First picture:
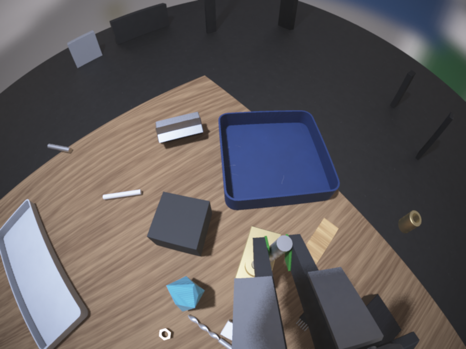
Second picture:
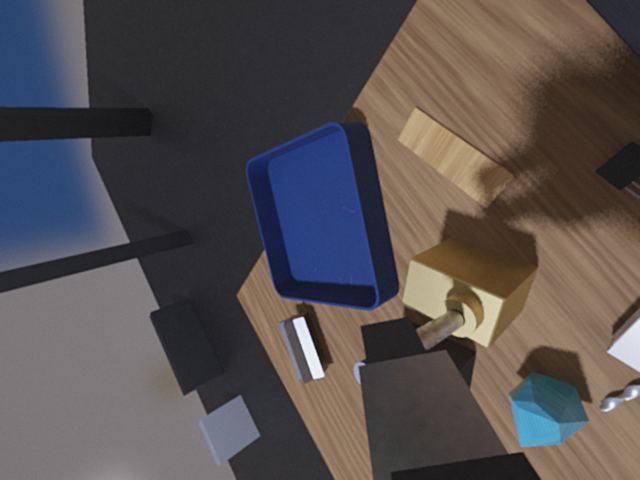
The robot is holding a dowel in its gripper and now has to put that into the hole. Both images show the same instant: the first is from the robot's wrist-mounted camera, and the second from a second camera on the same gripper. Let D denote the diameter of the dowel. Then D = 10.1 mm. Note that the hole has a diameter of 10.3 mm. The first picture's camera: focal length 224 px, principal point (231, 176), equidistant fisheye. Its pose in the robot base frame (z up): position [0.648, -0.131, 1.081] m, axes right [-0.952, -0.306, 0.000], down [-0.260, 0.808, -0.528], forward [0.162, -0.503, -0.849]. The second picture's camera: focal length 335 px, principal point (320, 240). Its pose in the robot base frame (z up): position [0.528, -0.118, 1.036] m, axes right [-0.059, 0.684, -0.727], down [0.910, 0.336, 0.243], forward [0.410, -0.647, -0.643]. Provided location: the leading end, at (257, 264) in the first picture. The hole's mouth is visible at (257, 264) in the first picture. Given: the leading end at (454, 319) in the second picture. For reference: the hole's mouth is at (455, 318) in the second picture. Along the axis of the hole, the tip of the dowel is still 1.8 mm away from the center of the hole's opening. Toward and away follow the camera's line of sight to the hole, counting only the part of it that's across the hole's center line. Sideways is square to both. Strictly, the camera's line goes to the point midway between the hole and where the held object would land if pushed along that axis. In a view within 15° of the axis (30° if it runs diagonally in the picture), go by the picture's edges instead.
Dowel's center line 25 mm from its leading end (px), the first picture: (264, 259)
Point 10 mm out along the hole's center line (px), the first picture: (258, 262)
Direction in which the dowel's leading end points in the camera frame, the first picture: [-0.11, 0.52, 0.84]
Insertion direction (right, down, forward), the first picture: [0.00, 0.53, 0.85]
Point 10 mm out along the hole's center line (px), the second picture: (446, 325)
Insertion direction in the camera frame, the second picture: [0.73, -0.24, 0.64]
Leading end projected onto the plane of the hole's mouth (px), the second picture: (455, 318)
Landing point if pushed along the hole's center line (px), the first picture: (257, 264)
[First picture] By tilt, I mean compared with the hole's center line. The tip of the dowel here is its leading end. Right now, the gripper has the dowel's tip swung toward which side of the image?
Left
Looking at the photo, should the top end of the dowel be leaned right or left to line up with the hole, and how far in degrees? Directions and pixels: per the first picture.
Left, 6.4°
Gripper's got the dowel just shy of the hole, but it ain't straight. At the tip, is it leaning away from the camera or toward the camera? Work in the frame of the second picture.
Away
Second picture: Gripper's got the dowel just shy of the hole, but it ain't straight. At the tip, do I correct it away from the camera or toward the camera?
Toward
